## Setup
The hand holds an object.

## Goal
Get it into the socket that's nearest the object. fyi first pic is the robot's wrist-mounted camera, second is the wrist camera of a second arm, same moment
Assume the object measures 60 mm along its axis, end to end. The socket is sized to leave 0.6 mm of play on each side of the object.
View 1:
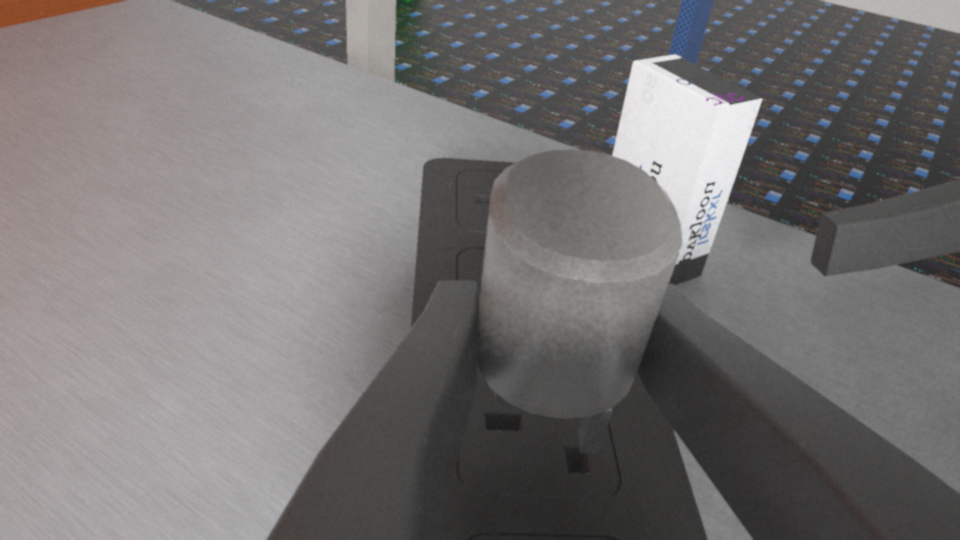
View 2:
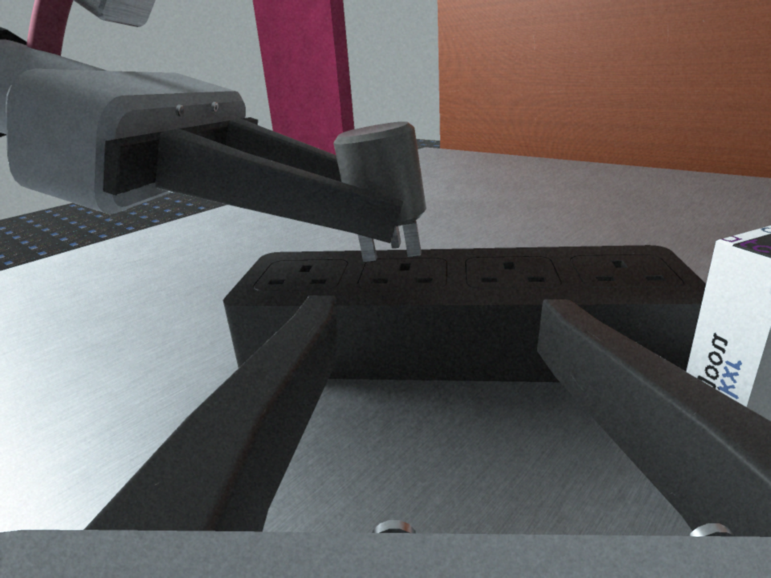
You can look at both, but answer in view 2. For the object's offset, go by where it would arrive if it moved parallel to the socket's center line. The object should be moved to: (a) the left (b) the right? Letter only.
b

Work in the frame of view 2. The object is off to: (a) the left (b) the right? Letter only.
a

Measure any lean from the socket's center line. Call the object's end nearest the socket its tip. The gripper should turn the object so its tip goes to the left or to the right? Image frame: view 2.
So the tip goes to the left.

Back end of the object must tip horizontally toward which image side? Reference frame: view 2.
Right

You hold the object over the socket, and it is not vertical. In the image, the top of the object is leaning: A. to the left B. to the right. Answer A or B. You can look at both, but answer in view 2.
A

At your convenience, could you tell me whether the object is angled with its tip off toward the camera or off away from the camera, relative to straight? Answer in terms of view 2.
Toward
